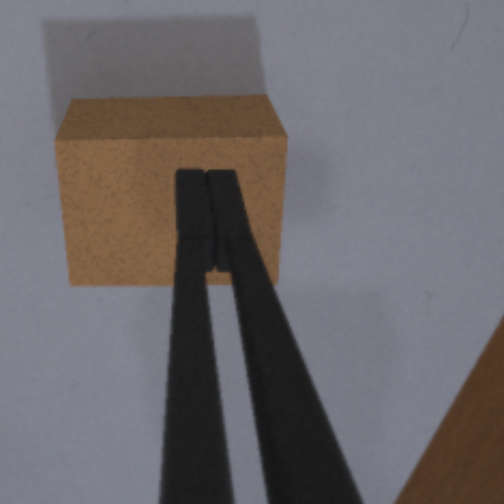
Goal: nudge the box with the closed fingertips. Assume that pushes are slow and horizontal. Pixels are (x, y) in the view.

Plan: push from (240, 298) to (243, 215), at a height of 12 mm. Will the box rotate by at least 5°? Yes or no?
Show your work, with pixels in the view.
In the view, it goes mostly up.
The center of mass is at (170, 188). Projected to the push's height, it's at (170, 179).
The push's line passes right of the center of mass.
Pushing up, right of the center of mass, turns it counterclockwise.
Answer: Yes
